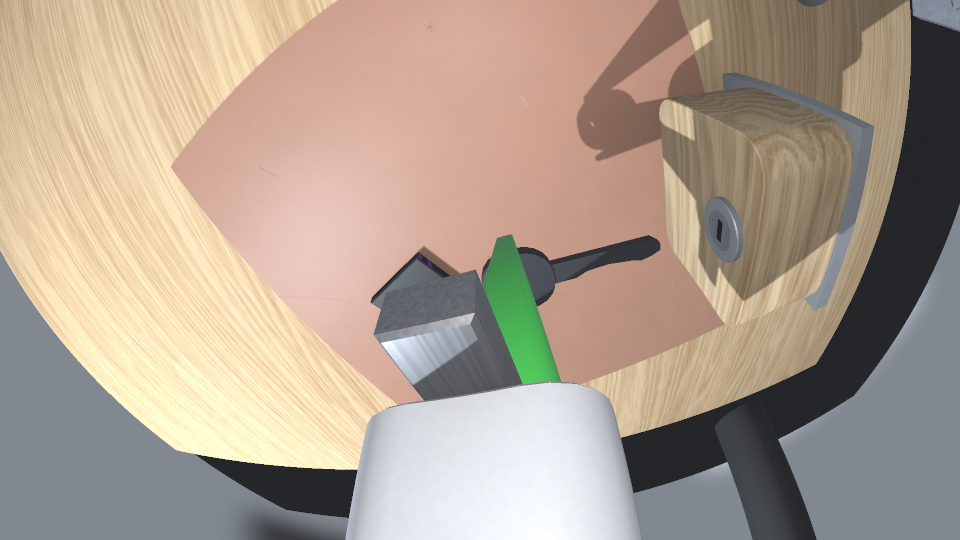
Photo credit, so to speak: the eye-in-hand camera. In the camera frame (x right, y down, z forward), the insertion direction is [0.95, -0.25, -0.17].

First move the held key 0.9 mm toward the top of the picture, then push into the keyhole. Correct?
No. That move goes the wrong way. Shift the held key 0.9 mm toward the bottom of the picture. Then push it straight in.
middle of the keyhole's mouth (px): x=719, y=230
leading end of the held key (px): x=659, y=244
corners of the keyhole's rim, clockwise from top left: x=718, y=218, x=722, y=222, x=720, y=242, x=716, y=238
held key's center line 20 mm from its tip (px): x=597, y=260
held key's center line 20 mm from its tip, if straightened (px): x=597, y=261
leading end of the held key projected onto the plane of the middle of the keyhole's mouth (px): x=718, y=227
